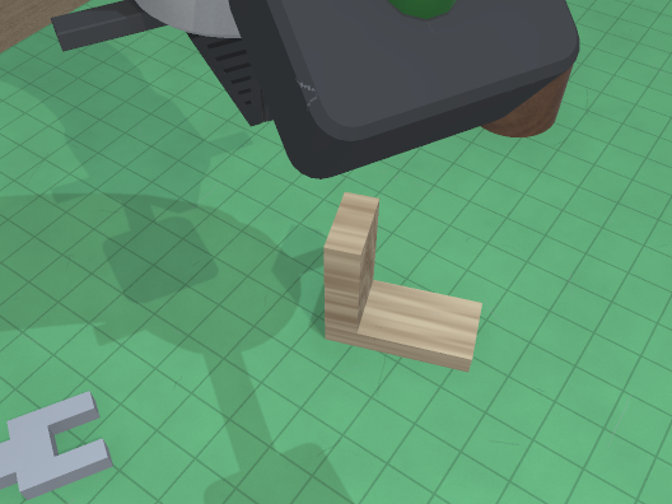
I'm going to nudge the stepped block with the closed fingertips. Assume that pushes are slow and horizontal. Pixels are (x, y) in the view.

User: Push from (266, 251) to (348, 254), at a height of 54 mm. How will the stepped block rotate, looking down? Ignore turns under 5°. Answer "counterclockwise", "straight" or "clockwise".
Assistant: straight
